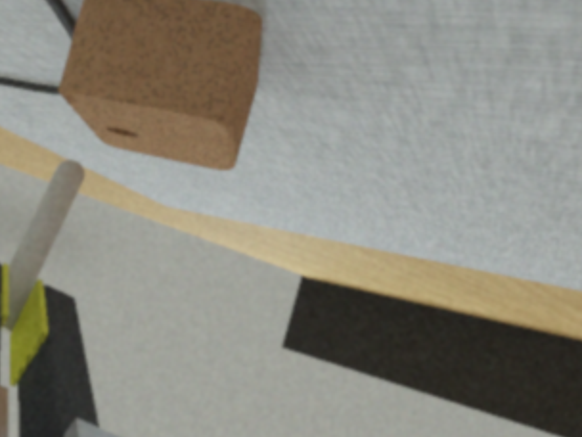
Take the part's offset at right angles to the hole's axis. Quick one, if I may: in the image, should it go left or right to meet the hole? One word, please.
right

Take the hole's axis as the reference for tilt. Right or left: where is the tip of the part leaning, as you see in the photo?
right

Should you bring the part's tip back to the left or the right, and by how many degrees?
The left, 9°

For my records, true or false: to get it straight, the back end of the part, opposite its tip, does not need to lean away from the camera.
False

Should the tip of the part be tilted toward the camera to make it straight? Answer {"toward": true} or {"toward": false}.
{"toward": true}
